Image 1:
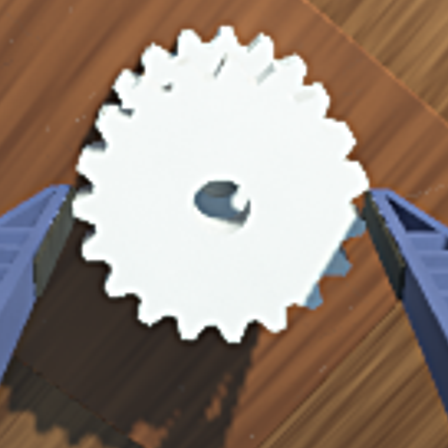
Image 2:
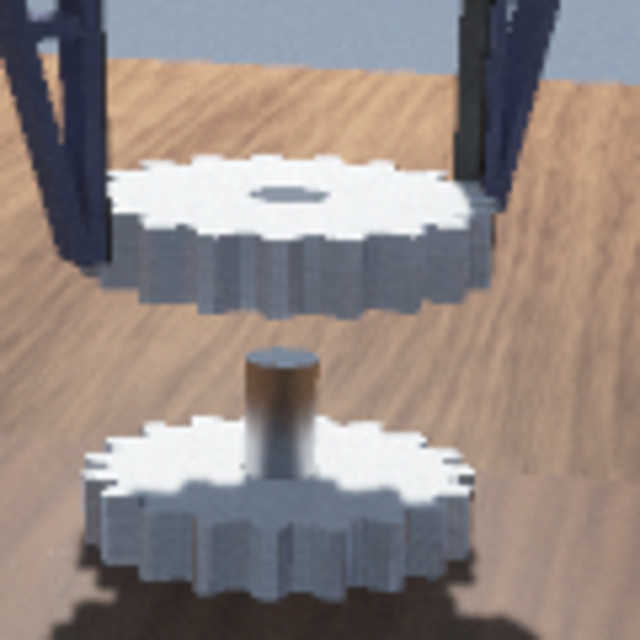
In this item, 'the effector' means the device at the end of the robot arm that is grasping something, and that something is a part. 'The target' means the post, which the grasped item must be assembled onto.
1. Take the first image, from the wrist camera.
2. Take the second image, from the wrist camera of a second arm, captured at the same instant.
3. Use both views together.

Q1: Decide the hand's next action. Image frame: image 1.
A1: It's lined up and straight, so guide it straight on.
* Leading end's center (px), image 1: [220, 192]
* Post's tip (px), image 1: [219, 174]
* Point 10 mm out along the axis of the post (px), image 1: [220, 187]
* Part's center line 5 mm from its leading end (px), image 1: [220, 200]
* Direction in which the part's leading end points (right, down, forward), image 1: [-0.02, -0.27, 0.96]
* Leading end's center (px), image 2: [286, 269]
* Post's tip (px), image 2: [282, 357]
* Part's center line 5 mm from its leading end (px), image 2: [287, 231]
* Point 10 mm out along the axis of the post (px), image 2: [284, 283]
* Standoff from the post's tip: 11.9 mm
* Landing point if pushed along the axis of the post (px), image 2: [284, 358]
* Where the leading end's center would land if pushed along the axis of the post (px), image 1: [218, 176]
